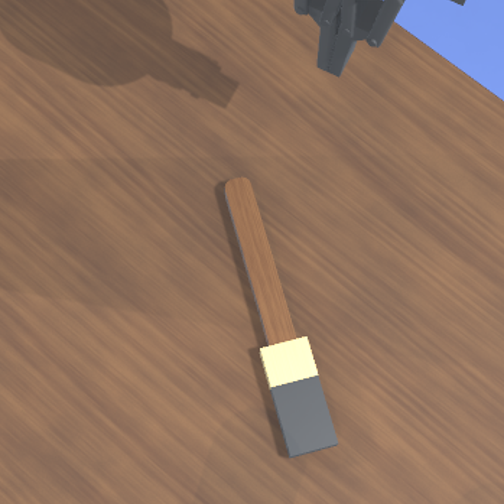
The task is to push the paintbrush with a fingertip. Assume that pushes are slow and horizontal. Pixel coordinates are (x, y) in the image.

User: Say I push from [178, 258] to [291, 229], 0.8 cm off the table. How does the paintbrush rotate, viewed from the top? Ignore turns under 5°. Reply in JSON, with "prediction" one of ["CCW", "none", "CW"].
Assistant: {"prediction": "CW"}

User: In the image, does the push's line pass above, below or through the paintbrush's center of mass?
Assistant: Above it

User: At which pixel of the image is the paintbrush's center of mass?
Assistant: [278, 328]
